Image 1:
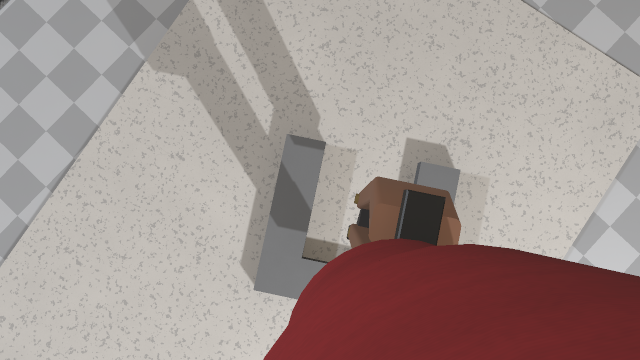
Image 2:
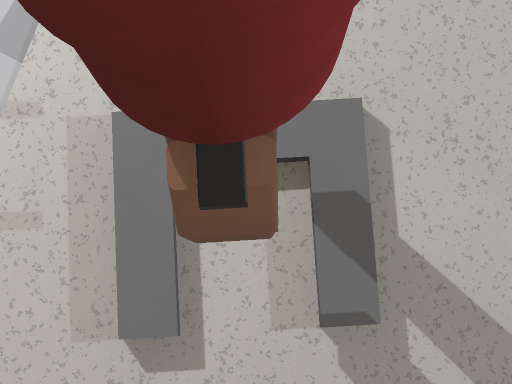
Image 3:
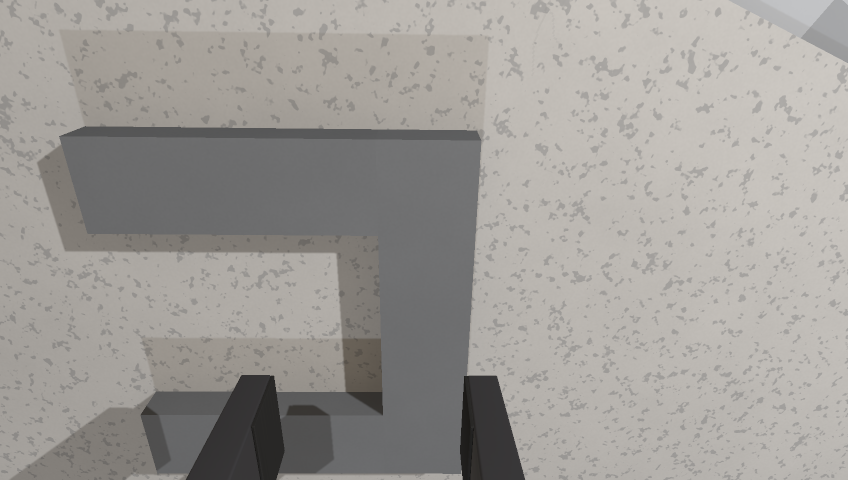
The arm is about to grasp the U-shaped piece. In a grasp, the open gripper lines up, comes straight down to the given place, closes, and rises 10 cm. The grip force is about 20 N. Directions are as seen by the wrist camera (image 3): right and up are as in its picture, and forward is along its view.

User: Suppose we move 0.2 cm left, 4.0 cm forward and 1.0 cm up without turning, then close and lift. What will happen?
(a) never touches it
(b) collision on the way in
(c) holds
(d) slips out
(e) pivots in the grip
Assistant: b

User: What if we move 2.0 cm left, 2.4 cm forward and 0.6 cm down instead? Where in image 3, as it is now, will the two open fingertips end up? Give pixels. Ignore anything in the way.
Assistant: (232, 404) and (382, 404)

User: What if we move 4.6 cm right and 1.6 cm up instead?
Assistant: (484, 342) and (665, 342)

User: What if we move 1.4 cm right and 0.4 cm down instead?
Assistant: (340, 431) and (522, 431)

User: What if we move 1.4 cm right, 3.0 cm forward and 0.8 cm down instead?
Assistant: (359, 407) and (504, 407)
